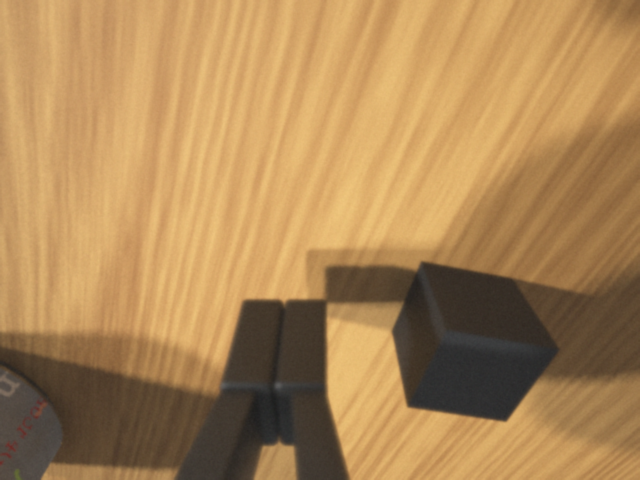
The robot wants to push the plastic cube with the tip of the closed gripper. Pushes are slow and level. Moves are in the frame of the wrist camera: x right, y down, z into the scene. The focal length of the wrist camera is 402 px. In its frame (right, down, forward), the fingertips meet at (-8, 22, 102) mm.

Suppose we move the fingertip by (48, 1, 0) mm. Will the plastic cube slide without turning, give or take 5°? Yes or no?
No

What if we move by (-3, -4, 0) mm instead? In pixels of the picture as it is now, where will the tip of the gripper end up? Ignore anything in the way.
(272, 314)

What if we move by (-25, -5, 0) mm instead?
(186, 307)
